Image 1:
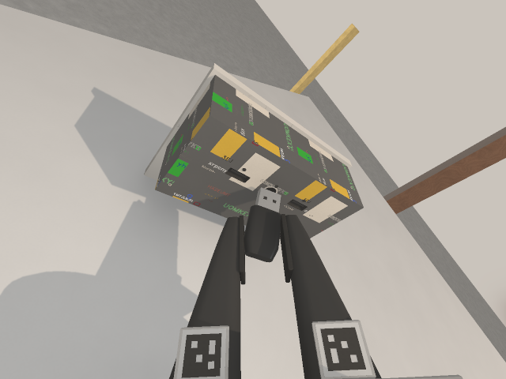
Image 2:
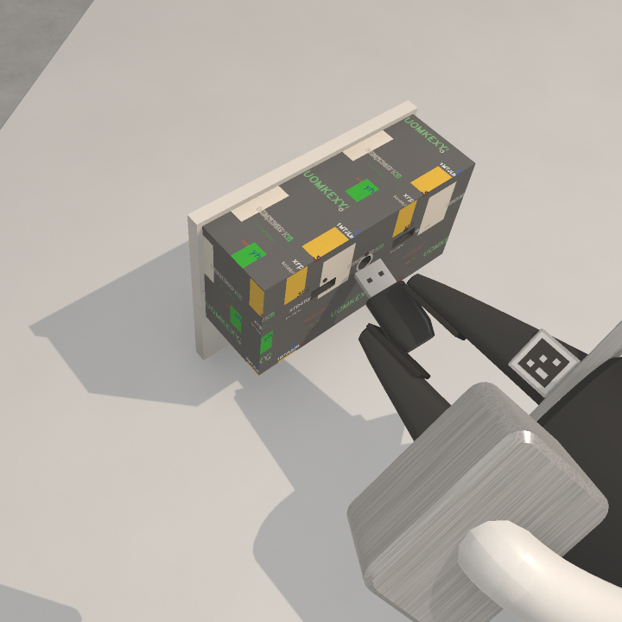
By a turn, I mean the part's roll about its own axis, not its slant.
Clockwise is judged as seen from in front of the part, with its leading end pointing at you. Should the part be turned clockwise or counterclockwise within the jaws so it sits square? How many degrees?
clockwise, 23°

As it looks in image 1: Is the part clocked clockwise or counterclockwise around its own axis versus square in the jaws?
clockwise

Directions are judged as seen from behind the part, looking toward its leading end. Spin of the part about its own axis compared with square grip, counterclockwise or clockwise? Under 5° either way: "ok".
clockwise

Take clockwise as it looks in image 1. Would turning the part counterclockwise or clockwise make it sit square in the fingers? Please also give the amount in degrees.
counterclockwise, 23°
